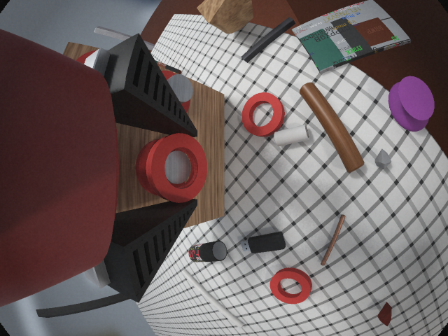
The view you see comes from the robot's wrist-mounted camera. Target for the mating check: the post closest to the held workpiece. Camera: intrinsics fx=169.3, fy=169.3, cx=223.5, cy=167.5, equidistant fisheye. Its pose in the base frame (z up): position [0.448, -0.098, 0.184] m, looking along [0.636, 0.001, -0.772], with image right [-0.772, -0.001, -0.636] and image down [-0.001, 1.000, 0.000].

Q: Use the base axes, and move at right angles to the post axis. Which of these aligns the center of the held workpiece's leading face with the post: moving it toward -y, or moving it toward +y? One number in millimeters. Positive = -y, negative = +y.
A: 0.4
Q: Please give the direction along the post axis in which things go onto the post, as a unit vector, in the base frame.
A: [1.00, 0.00, 0.00]
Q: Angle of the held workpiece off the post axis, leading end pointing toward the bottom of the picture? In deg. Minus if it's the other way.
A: 0
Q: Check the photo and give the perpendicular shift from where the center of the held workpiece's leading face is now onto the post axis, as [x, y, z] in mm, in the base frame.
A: [0.0, -0.4, -2.7]
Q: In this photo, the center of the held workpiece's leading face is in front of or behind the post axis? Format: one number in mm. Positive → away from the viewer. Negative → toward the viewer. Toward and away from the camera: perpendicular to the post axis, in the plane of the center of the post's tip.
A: -2.7
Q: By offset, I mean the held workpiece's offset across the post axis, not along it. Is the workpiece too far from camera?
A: No
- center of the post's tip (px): (178, 167)
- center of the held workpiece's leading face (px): (175, 167)
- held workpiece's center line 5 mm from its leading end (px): (180, 168)
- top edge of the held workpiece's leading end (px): (176, 135)
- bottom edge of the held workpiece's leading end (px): (176, 200)
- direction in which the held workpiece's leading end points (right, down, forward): [-0.77, 0.00, 0.64]
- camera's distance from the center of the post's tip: 12.2 cm
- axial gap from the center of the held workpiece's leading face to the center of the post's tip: 1.4 mm
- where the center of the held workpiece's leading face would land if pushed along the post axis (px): (174, 167)
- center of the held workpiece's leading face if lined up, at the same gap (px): (179, 167)
